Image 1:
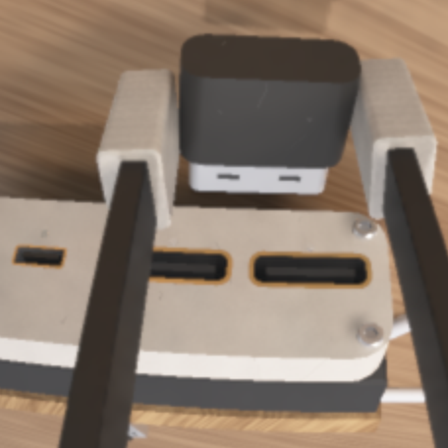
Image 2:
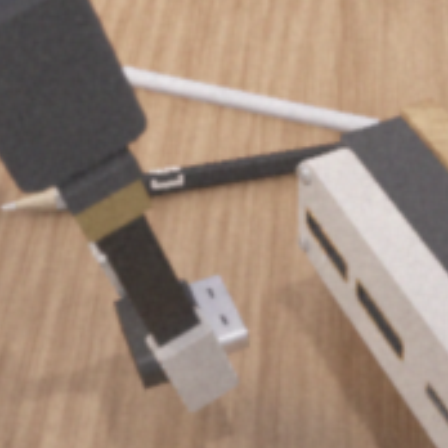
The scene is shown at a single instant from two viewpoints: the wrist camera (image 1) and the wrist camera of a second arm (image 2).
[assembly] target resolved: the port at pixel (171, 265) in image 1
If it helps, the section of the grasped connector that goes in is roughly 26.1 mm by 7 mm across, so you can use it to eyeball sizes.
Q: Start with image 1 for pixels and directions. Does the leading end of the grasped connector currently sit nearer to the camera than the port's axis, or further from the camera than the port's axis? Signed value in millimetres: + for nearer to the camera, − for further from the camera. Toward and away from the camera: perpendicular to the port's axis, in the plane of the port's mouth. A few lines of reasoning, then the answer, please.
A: Image 1: leading end at (256, 178), port at (171, 265)
Image 2: leading end at (233, 310), port at (379, 319)
Let g be the gap along the axis, d the offset away from image 1's camera, and s the offset to the right in image 1
s ≈ 20.0 mm
In image 1 it looks 13.2 mm out along the axis: 0.52 g + 0.85 d - 0.1 s = 13.2
In image 2 it looks 37.3 mm out along the axis: 0.94 g + 0.24 d + 0.25 s = 37.3
Solving: g = 35.3 mm, d = -3.7 mm
Final answer: 3.7
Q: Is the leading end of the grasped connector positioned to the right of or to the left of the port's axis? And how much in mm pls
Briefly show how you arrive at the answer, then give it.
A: Leading end at (256, 178), port at (171, 265)
Gap along the axis ≈ 35.5 mm
Pushed straight in, it lands at (257, 271)
Its miss has a component of 85.1 px to the right
Scale that way ≈ 4.26 px/mm
Offset = 85.1 / 4.26 = 20.0 mm
Final answer: 20.0 mm right
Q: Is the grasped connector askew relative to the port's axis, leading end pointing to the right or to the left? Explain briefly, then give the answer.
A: Leading end at (256, 178)
30 mm back along its center line: (271, 60)
If it were straight, that would be at (256, 65)
The difference has a component of 15.9 px to the right
At about 6.08 px/mm, that's 15.9 / 6.08 = 2.6 mm
Its back end leans asin(2.6 / 30) = 5° that way, so its leading end points to the left
Final answer: Left
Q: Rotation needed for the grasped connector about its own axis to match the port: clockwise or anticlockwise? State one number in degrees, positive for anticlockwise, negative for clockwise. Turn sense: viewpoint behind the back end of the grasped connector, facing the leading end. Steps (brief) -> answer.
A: Across its leading end, its midline runs from (189, 176) to (323, 180)
Matched to the port, that would run from (189, 173) to (323, 184)
So it's rolled about 4° anticlockwise
Final answer: -4
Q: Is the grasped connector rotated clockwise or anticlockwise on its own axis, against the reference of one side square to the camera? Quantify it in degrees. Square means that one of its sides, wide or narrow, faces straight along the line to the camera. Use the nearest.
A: 7° anticlockwise
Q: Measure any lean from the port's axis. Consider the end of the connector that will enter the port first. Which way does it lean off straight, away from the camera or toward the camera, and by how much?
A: Toward the camera, 2°
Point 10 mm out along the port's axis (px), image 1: (166, 242)
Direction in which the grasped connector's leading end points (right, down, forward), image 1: [-0.07, 0.72, 0.69]
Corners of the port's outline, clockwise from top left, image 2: (357, 278), (403, 343), (401, 361), (356, 296)
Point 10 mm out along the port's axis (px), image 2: (347, 331)
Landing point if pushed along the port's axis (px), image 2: (345, 269)
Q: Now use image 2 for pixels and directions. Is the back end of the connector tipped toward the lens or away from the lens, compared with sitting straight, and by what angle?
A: Away from the lens, 5°
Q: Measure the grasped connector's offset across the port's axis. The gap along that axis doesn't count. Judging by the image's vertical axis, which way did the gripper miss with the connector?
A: Up
